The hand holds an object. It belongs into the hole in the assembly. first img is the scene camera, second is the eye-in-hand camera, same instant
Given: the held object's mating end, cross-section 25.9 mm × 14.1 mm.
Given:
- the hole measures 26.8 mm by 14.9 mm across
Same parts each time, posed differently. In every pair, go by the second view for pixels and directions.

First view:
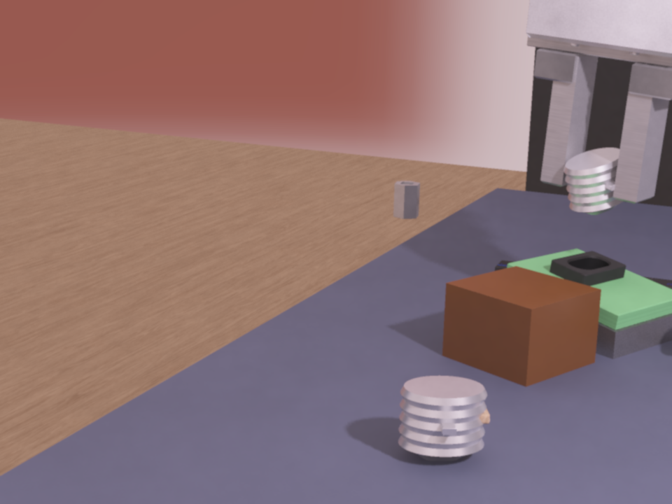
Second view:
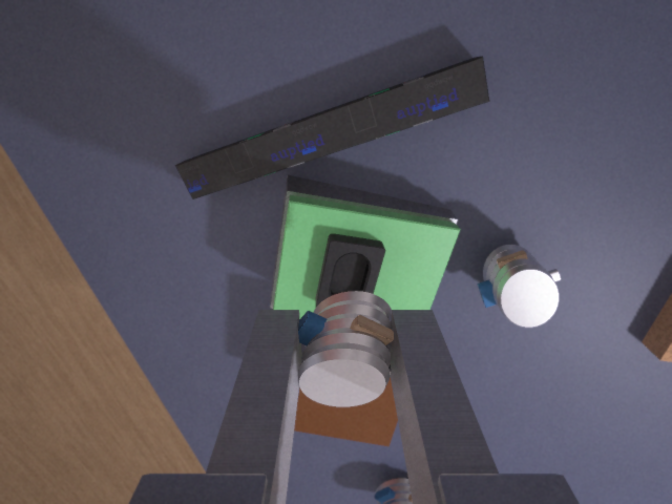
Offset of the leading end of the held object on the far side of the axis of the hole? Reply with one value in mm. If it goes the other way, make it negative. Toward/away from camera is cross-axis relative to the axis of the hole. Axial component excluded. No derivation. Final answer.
-6.7
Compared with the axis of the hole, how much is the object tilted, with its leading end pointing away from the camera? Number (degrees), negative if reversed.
-13.7
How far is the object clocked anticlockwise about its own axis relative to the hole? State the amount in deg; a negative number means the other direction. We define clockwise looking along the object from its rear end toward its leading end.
-18.5
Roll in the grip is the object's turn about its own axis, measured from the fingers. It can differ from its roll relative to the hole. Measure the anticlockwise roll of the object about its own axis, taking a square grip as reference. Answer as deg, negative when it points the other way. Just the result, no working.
-29.1

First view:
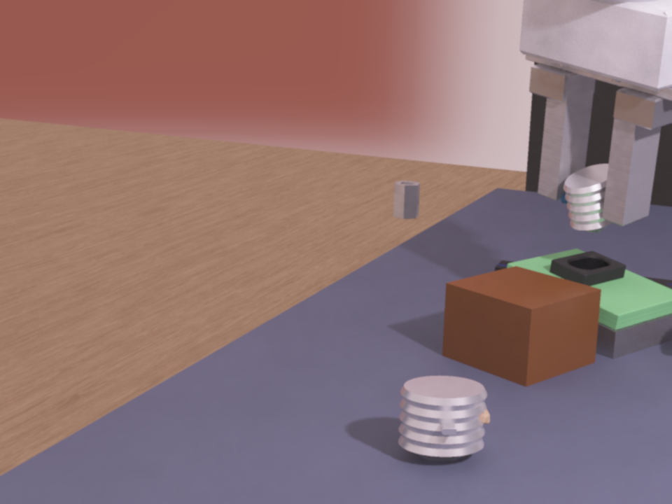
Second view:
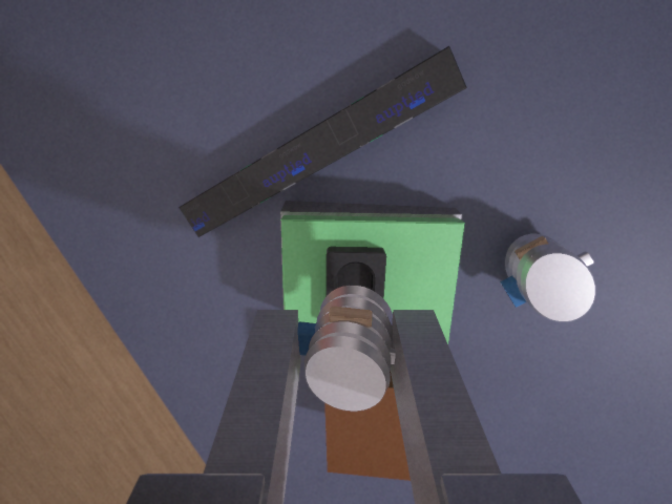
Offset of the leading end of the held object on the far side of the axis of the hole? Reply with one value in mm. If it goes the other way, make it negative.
-3.0
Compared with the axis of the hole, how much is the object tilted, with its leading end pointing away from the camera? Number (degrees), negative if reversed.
-16.6
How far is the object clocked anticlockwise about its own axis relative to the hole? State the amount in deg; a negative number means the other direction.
1.0
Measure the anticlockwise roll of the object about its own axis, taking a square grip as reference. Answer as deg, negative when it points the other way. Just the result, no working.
1.7
